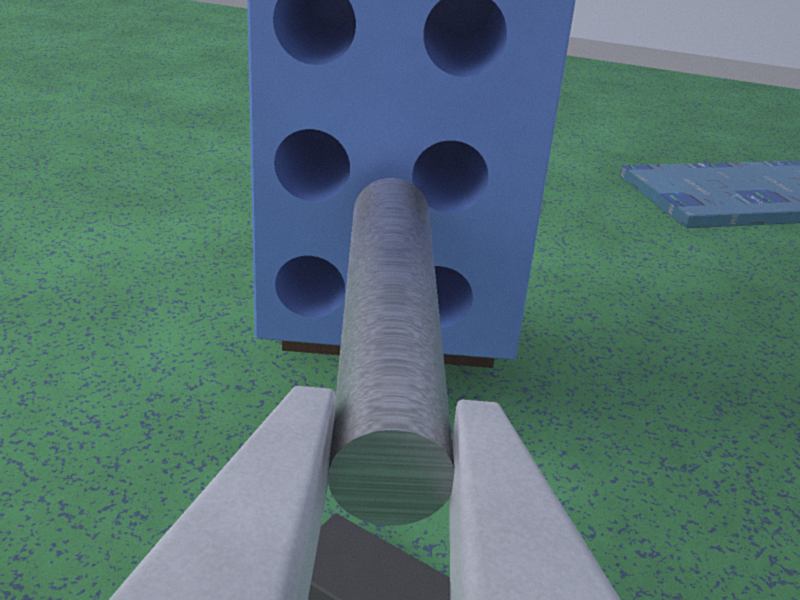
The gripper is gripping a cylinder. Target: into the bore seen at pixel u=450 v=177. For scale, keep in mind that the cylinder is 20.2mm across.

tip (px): [391, 213]
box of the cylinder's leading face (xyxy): [354, 178, 428, 246]
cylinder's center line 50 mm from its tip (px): [391, 309]
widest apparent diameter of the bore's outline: 77 px
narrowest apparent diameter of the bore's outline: 72 px
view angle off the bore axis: 21°
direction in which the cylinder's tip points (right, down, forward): [-0.01, -0.50, 0.87]
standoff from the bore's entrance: 6.6 mm
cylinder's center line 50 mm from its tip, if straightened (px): [378, 306]
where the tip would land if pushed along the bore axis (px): [392, 203]

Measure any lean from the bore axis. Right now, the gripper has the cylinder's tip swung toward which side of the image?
Left

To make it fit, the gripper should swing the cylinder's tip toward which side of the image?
Right

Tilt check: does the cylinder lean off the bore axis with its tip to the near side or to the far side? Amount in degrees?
near side, 1°

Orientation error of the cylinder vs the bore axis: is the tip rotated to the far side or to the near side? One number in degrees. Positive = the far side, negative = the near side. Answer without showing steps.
-1

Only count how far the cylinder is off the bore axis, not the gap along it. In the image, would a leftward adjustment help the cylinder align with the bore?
No

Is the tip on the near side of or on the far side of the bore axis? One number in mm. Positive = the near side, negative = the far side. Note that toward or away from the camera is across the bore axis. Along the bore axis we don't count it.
-8.6

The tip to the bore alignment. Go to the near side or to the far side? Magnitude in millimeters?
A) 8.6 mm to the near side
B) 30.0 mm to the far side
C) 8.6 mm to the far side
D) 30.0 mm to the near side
A
